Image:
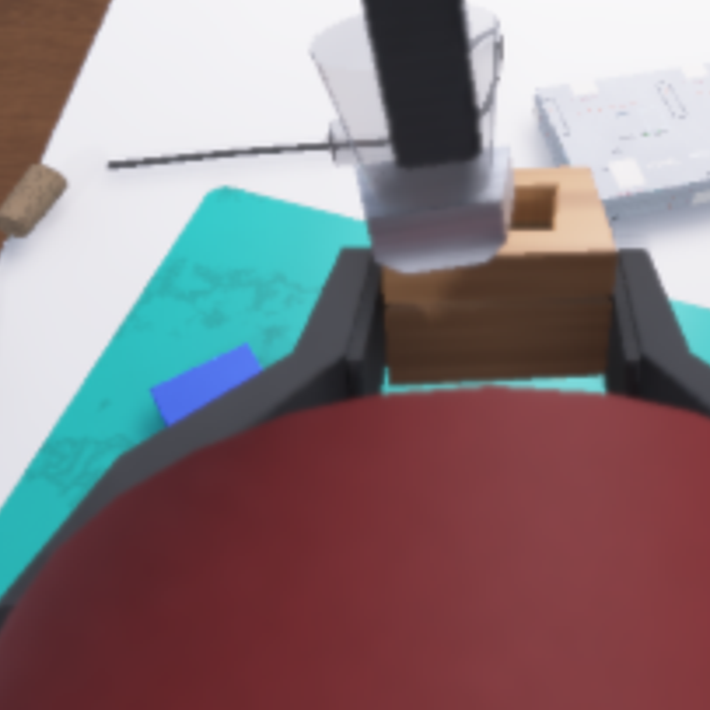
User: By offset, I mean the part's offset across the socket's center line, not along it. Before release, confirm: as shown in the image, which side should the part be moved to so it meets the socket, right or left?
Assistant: Right

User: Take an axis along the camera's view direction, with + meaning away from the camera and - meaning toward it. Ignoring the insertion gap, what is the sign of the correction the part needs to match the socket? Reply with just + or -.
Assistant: +

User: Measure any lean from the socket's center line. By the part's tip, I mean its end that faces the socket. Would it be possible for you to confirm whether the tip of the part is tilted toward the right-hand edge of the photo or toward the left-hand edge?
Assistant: It is tilted toward the right-hand edge.
